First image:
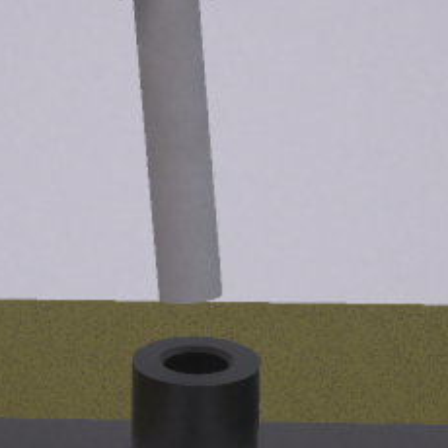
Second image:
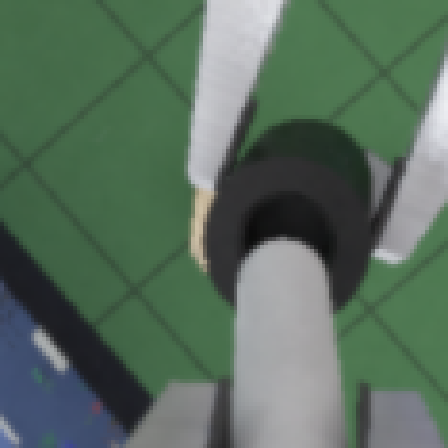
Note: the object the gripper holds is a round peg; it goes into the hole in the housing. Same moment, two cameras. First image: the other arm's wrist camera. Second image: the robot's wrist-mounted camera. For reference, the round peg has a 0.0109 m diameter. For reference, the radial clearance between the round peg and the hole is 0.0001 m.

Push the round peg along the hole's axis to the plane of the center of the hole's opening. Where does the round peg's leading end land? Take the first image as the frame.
(189,352)
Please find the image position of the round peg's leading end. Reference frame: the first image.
(190,296)
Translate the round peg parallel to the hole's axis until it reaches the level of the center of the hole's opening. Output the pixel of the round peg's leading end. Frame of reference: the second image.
(287,268)
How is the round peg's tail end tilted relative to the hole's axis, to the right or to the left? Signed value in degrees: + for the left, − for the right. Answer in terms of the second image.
-4
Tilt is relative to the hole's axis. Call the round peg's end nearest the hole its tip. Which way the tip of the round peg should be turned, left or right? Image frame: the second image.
It should be turned to the right.
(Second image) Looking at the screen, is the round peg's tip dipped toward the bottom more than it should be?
No
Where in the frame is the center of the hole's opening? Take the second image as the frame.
(286,242)
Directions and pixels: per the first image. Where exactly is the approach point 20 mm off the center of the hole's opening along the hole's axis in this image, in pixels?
(198,244)
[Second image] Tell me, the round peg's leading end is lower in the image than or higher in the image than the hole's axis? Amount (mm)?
lower, 3.3 mm
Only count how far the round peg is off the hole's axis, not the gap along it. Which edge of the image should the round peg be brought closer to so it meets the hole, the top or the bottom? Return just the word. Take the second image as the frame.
top
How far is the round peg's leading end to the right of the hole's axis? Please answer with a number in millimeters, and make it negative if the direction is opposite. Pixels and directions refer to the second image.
0.2
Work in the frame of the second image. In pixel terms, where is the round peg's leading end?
(283,284)
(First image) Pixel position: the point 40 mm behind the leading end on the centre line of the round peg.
(171,59)
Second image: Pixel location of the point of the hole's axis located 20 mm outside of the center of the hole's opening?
(275,272)
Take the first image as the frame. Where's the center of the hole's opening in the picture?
(196,359)
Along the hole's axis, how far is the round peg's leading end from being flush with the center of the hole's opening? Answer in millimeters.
10.1 mm
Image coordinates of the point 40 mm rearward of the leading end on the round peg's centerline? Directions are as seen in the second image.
(287,410)
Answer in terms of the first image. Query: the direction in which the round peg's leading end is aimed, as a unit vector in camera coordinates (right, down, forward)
[0.08, 0.99, 0.10]
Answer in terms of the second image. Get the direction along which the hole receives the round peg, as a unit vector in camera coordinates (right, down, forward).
[0.08, 0.07, 0.99]
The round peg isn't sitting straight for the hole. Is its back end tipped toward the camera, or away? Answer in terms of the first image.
Away
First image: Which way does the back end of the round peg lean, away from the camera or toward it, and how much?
Away from the camera, 5 degrees.
